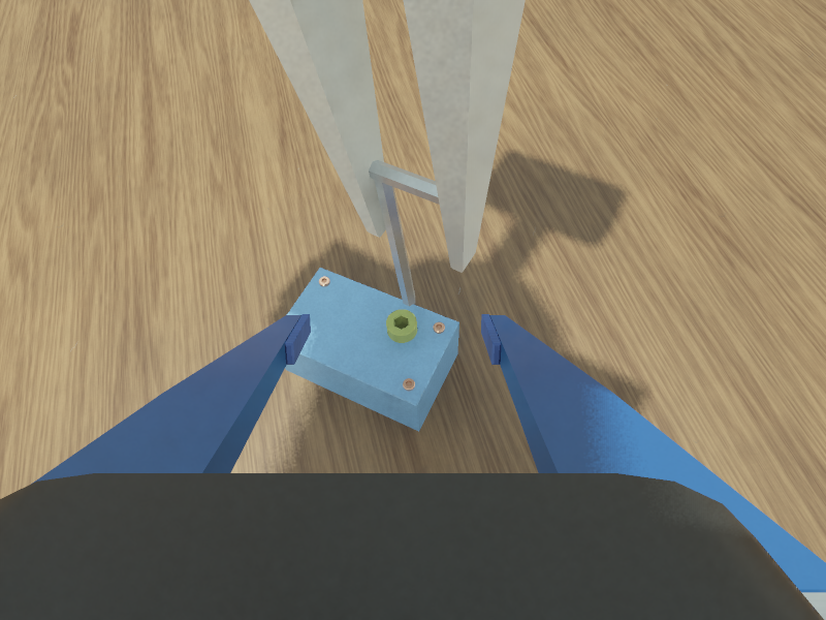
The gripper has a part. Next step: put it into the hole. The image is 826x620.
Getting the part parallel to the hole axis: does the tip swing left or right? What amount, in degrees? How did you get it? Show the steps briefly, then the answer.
Tip at (409, 300)
50 mm back along its center line: (386, 191)
If it were straight, that would be at (399, 190)
The difference has a component of 13.5 px left
At about 4.1 px/mm, that's 13.5 / 4.1 = 3.3 mm
Its back end leans asin(3.3 / 50) = 4° that way, so its tip points right
So: Left, 4°
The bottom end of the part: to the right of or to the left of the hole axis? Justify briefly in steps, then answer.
Tip at (409, 300), hole at (401, 321)
Gap along the axis ≈ 14.3 mm
Pushed straight in, it lands at (411, 323)
Its miss has a component of 10.0 px right
Scale that way ≈ 2.9 px/mm
Offset = 10.0 / 2.9 = 3.4 mm
So: Right
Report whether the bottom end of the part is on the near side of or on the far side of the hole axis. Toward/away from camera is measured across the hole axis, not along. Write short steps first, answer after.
Tip at (409, 300), hole at (401, 321)
Gap along the axis ≈ 14.3 mm
Pushed straight in, it lands at (411, 323)
Its miss has a component of 2.2 px to the near side
Scale that way ≈ 2.51 px/mm
Offset = 2.2 / 2.51 = 0.9 mm
So: Near side
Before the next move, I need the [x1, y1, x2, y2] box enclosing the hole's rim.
[394, 315, 408, 328]
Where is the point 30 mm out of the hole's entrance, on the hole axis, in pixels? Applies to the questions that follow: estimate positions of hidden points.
(395, 271)
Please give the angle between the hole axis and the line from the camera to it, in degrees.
30°
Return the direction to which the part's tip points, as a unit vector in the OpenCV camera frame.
[0.11, 0.52, 0.85]
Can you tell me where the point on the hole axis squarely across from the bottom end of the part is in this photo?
(398, 299)
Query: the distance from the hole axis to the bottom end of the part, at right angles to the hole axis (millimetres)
3.5 mm
